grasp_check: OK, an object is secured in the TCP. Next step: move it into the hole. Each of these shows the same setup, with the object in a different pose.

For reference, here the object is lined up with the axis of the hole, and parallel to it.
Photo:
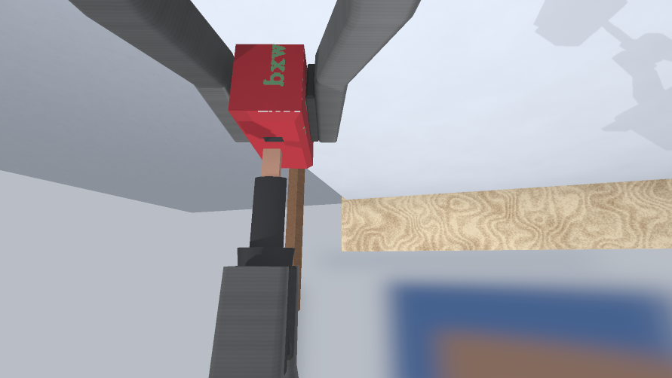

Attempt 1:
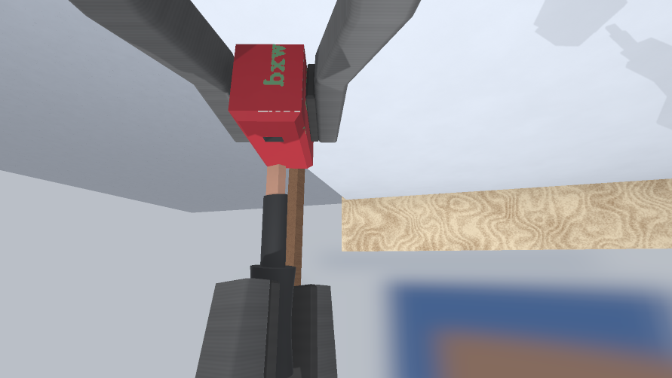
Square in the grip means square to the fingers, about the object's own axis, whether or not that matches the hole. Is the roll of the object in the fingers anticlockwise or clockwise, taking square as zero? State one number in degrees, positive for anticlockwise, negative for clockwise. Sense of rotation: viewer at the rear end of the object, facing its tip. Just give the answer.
-1
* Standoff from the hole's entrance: 6.0 mm

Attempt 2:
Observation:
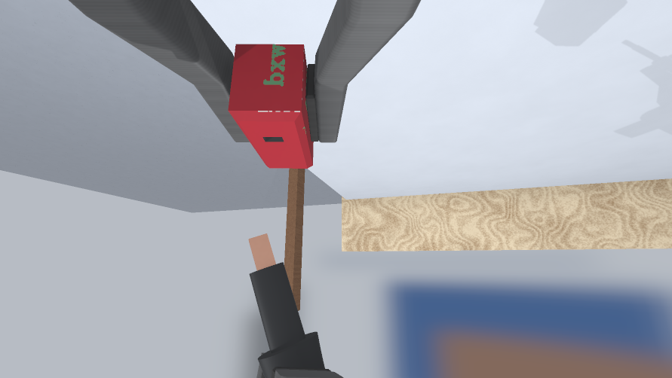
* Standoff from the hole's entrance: 20.5 mm

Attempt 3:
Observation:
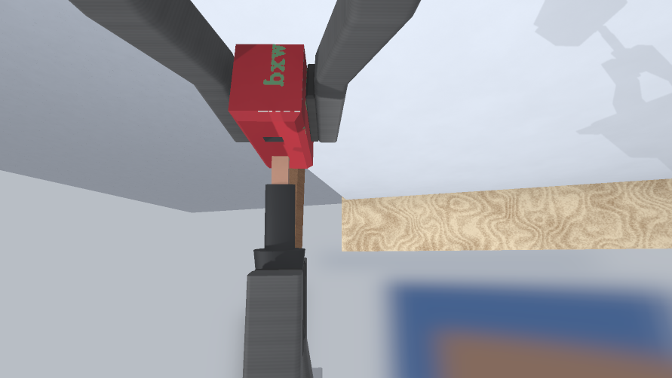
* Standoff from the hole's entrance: 2.8 mm

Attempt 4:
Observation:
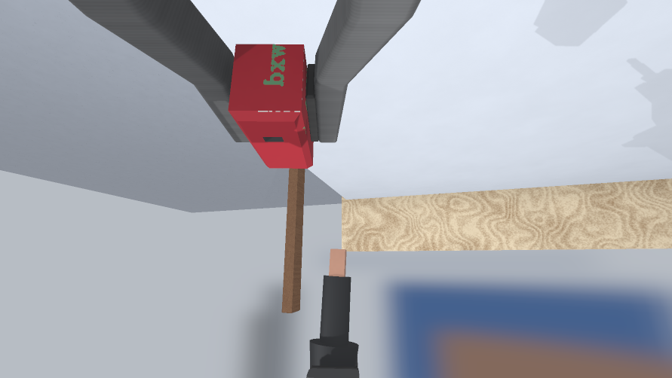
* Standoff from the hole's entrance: 22.2 mm

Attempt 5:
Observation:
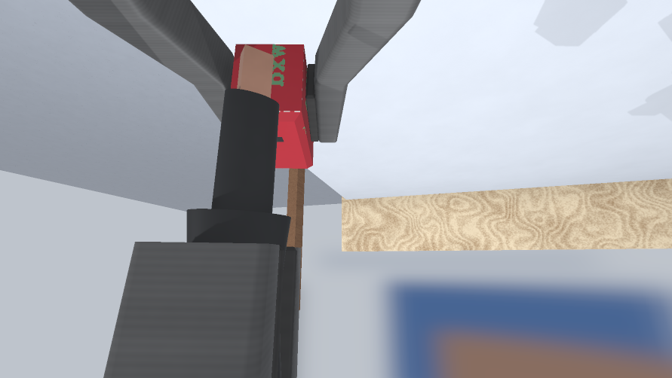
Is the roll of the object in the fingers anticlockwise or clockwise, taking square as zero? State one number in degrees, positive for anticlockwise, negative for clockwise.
-32
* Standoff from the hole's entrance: 0.2 mm

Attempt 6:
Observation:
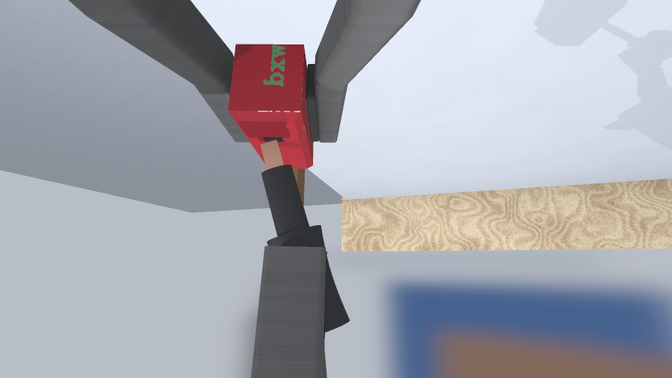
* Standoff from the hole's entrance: 0.7 mm

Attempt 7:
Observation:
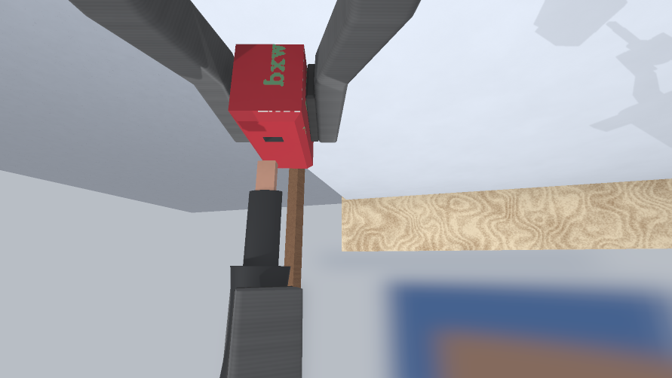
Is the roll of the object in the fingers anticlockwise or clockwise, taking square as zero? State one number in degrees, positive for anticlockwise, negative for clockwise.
24
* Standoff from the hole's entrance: 5.8 mm
